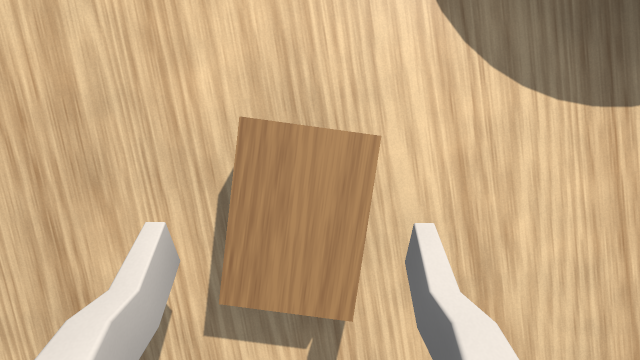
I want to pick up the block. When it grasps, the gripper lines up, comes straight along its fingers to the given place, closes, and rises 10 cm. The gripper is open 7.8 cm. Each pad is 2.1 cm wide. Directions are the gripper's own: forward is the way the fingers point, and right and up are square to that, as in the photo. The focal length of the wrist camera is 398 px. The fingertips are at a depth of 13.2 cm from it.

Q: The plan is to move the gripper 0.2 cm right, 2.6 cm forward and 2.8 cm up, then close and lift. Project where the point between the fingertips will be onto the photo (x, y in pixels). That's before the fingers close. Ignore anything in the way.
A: [298, 129]

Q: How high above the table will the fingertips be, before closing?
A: 5.5 cm

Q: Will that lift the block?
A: No
